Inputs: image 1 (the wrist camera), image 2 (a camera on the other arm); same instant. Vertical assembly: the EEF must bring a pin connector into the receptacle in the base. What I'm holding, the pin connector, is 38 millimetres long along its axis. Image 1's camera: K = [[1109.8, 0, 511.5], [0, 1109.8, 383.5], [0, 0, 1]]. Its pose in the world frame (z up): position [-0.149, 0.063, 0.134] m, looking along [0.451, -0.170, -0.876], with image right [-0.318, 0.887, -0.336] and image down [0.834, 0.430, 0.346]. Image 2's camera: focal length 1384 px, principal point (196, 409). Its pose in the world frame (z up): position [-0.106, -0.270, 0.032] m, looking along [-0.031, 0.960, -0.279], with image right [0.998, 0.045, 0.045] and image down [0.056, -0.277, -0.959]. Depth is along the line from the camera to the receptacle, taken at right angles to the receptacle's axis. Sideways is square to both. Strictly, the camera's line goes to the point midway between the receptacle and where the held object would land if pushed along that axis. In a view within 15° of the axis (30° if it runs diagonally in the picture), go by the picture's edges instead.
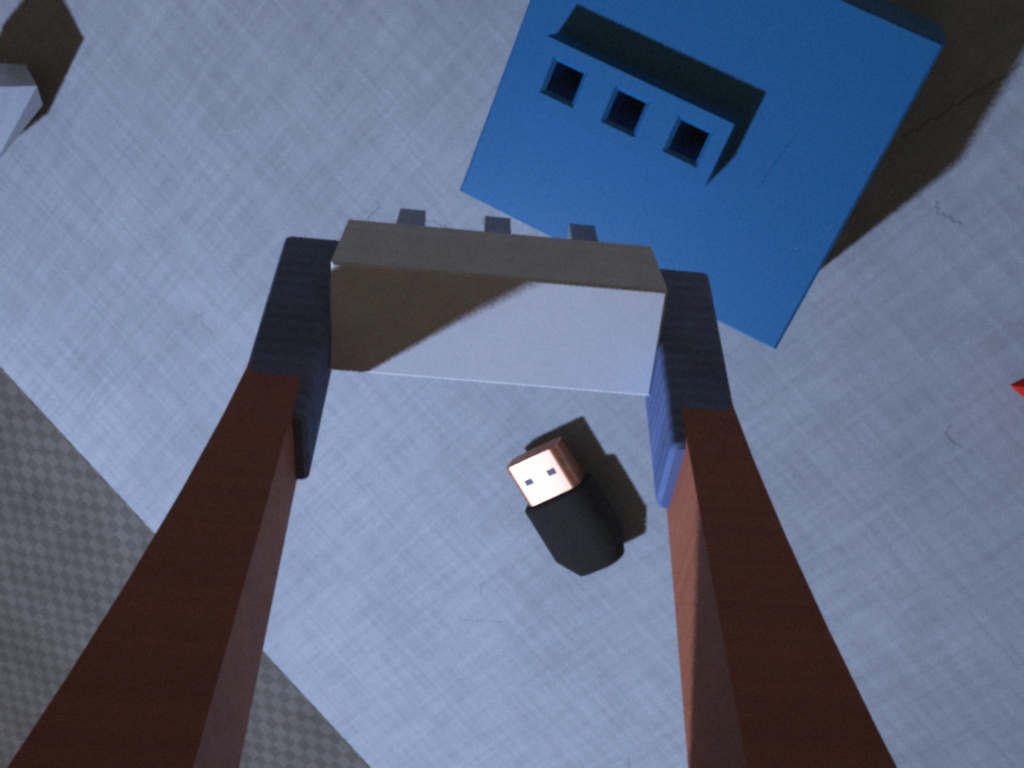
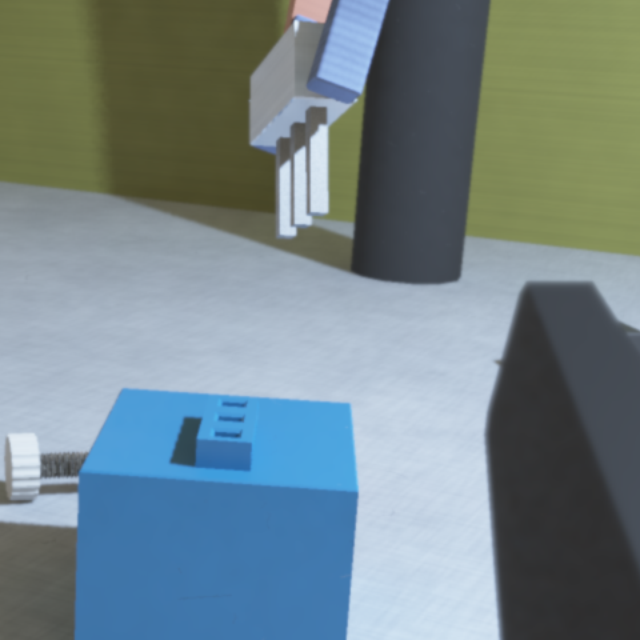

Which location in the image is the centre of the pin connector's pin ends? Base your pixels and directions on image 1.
(496, 229)

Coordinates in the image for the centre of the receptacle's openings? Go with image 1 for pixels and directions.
(625, 111)

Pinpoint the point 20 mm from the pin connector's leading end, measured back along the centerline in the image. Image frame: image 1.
(496, 277)

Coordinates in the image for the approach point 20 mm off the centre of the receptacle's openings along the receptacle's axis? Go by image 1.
(593, 128)

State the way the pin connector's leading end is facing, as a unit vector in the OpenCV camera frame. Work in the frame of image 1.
[-0.01, -0.43, 0.90]

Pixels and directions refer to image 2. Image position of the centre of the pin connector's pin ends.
(300, 225)

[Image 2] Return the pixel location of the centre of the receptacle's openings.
(229, 417)

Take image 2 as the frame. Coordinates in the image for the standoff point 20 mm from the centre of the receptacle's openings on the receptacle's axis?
(234, 330)

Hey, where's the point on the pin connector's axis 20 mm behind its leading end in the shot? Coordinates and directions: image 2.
(300, 133)

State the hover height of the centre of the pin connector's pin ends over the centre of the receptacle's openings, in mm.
44.1 mm

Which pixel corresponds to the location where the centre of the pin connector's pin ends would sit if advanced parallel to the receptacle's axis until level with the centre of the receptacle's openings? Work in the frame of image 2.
(287, 424)

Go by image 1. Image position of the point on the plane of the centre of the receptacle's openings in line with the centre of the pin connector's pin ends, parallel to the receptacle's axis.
(583, 173)

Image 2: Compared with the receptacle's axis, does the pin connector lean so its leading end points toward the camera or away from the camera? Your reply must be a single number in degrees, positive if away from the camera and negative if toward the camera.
-20

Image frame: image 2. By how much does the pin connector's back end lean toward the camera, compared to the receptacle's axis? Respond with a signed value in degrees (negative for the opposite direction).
-20

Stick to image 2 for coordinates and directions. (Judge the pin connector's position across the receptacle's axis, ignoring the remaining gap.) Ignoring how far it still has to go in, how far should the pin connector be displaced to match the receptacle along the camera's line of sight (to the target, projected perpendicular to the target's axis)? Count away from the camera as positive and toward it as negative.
+2.8 mm

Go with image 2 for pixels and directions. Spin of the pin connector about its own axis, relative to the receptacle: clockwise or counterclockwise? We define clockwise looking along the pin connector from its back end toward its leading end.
Counterclockwise

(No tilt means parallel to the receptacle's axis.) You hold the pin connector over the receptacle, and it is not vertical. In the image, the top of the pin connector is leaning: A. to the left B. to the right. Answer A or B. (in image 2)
A
